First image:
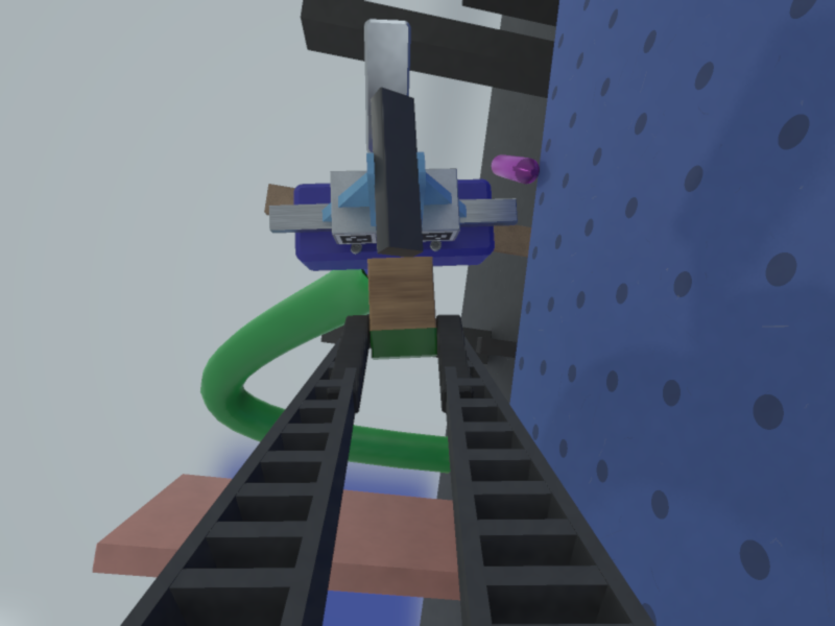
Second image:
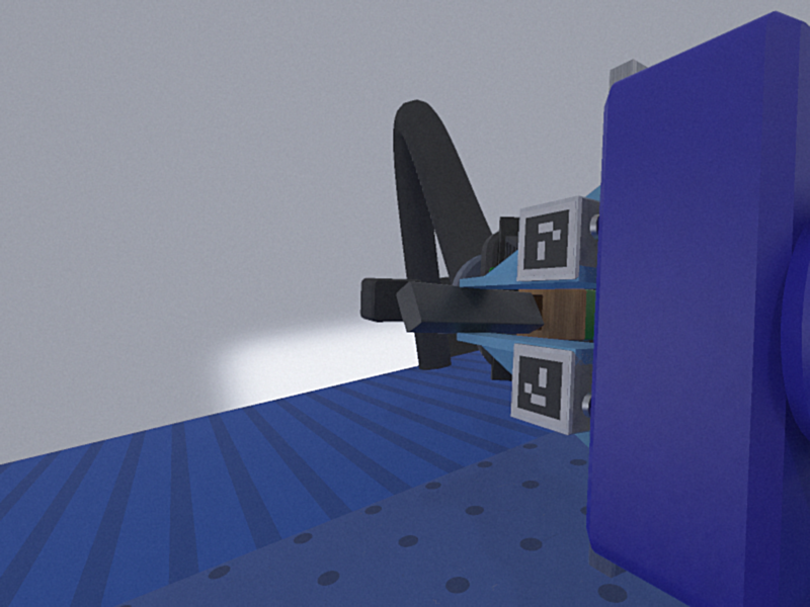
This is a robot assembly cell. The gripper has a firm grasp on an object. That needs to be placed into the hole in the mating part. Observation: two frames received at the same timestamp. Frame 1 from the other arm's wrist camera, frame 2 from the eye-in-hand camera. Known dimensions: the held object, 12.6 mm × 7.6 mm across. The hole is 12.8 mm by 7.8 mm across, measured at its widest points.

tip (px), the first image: [400, 252]
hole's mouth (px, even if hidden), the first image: [399, 263]
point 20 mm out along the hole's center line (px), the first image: [396, 200]
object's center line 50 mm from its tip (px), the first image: [392, 103]
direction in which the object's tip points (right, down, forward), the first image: [0.05, 0.99, -0.16]
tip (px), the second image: [529, 313]
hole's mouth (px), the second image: [533, 312]
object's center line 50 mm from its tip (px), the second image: [413, 307]
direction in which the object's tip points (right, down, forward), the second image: [0.81, 0.05, 0.58]
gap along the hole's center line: 3.8 mm
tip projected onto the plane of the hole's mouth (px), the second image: [537, 313]
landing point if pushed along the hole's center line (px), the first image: [400, 264]

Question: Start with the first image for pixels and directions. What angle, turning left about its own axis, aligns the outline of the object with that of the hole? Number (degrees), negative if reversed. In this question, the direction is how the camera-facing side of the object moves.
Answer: +29

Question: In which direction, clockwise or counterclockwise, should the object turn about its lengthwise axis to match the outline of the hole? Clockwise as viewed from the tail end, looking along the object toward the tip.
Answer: clockwise

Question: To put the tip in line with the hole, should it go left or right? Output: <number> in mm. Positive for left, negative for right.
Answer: +0.3

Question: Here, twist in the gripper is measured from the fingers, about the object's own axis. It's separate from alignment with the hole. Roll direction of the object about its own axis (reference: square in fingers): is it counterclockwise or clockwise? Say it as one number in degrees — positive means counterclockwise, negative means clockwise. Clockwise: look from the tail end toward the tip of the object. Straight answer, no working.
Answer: +29

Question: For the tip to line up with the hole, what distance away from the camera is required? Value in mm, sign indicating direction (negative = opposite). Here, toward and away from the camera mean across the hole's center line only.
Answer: -1.7

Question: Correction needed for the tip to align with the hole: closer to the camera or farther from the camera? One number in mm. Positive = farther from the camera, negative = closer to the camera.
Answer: -1.7

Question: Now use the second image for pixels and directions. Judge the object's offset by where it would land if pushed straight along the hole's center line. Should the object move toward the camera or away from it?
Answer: away

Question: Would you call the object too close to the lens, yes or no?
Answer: Yes
